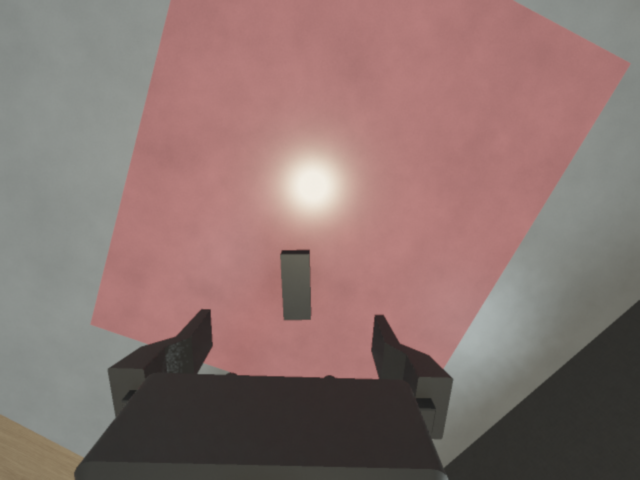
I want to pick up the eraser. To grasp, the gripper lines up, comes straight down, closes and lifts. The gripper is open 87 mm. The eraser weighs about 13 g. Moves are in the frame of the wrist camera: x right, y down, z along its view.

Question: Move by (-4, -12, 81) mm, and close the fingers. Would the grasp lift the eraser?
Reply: Yes.

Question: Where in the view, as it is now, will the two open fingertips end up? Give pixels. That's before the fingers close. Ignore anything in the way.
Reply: (242, 283) and (350, 287)

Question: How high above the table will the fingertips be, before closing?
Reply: 10 mm

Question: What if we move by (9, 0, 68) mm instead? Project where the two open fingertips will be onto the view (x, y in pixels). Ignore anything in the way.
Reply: (255, 302) and (369, 305)

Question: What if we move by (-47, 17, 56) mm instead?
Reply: (174, 329) and (294, 332)

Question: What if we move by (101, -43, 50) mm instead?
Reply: (381, 245) and (502, 250)

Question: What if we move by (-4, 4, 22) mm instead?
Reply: (217, 324) and (359, 329)
